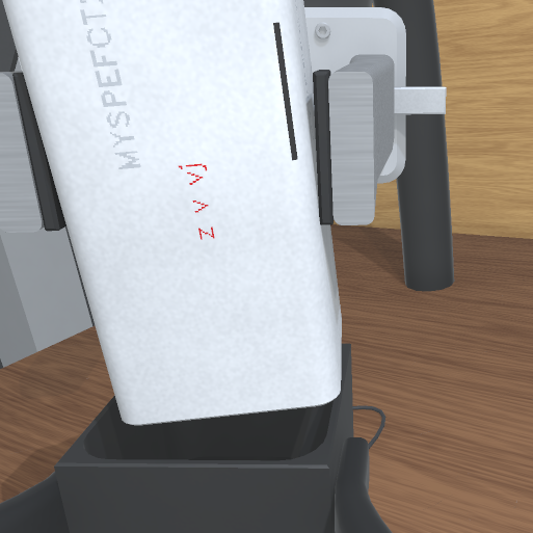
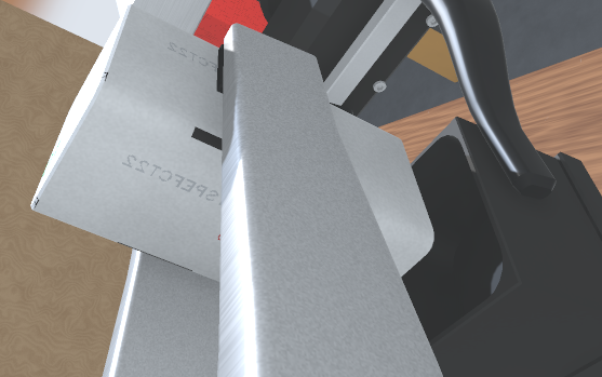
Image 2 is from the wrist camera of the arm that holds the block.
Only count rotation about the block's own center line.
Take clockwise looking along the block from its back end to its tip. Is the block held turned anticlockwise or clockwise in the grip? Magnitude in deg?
0 degrees
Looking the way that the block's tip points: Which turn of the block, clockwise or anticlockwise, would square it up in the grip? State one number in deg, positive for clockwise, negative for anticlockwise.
0
